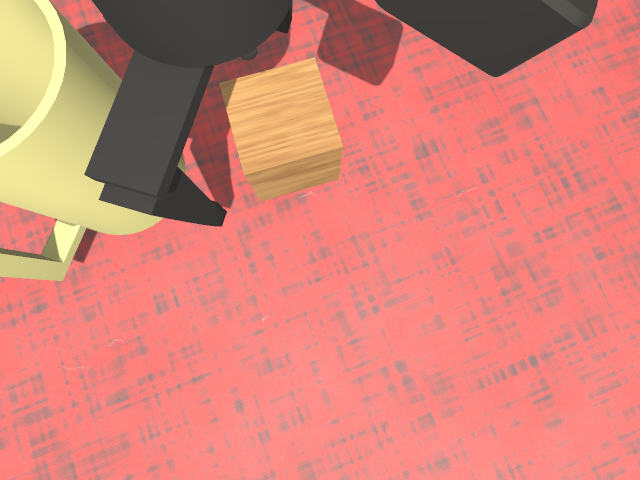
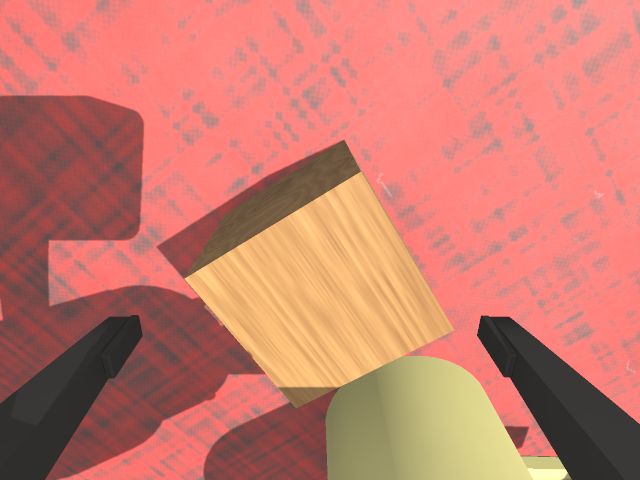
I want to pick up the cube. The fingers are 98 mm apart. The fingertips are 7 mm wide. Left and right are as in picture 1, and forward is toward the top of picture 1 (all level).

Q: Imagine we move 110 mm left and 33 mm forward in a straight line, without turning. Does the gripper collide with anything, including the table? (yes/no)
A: yes
